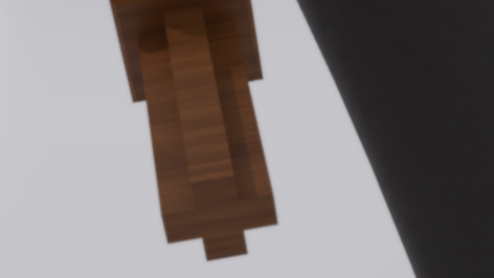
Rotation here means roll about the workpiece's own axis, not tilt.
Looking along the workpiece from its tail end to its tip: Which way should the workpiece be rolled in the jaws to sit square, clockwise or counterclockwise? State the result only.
Counterclockwise

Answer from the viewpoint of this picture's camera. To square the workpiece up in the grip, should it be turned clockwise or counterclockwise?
Clockwise

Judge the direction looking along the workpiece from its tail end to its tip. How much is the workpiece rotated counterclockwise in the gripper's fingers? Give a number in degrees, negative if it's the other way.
-3
